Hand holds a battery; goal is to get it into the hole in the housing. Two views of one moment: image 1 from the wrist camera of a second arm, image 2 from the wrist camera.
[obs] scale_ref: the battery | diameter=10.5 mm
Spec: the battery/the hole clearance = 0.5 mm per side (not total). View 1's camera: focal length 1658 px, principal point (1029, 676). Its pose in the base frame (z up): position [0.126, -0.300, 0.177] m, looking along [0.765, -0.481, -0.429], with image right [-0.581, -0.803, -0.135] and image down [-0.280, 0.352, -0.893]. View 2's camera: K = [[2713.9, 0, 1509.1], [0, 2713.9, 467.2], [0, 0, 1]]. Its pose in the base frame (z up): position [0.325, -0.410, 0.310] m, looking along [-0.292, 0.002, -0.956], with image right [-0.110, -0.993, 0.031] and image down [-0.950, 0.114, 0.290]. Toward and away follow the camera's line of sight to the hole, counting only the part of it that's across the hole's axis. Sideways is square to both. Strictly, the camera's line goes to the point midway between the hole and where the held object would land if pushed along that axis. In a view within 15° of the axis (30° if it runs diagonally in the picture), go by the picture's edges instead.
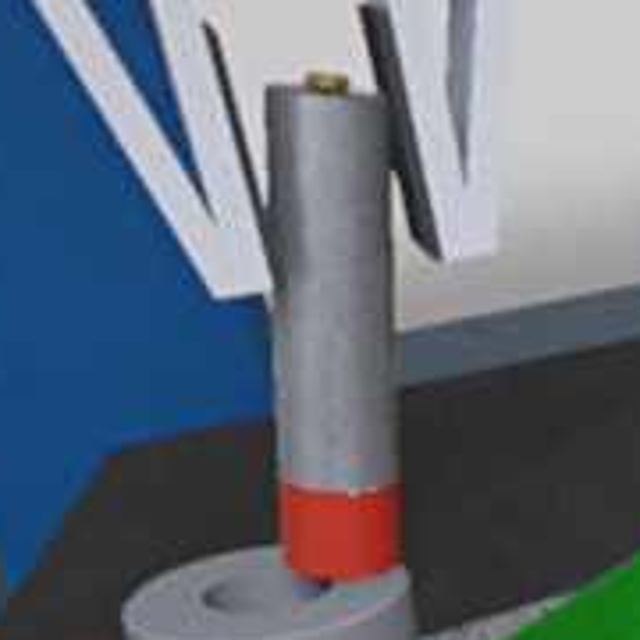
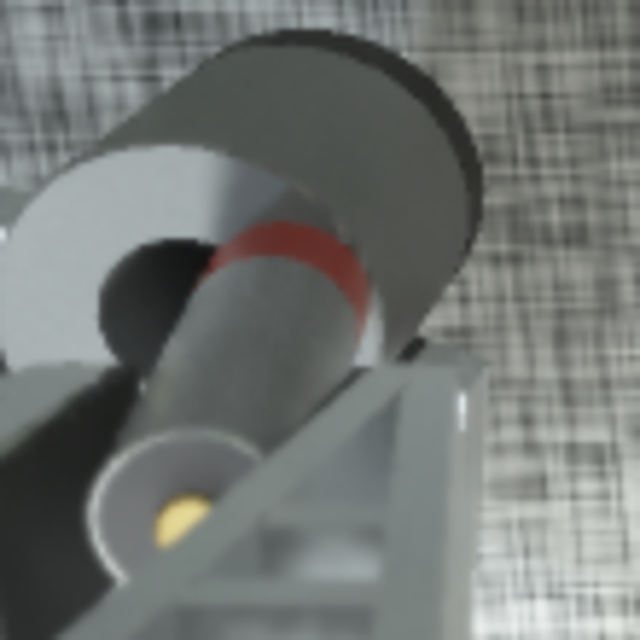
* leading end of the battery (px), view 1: (341, 563)
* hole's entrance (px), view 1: (268, 589)
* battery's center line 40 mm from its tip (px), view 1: (329, 136)
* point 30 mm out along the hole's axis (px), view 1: (204, 271)
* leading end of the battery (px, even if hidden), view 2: (288, 294)
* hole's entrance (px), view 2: (188, 319)
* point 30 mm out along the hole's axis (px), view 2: (39, 473)
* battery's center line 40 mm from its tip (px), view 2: (204, 496)
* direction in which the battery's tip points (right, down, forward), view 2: [-0.29, -0.34, 0.90]
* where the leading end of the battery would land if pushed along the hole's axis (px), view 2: (291, 291)
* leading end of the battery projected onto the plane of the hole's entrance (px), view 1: (343, 571)
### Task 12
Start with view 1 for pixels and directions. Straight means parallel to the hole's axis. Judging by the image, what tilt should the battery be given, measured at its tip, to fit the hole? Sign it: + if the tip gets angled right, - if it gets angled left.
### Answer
8°
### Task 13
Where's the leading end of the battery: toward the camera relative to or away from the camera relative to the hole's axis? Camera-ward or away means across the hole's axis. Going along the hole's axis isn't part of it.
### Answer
away
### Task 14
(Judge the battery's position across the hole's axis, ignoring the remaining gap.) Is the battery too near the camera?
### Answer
No
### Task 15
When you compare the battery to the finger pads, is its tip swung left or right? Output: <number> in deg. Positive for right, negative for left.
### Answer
-12
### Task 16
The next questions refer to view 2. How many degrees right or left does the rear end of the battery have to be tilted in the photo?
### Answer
8° left.
